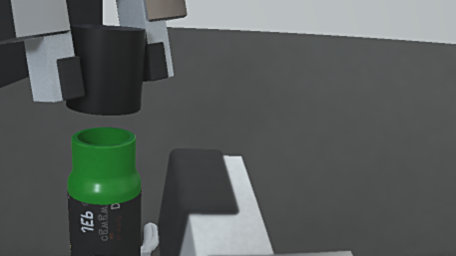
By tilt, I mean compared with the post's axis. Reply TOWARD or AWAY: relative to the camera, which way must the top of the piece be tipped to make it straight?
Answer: TOWARD

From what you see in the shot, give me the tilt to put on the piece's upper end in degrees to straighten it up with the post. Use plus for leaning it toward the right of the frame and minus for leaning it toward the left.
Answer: -4°
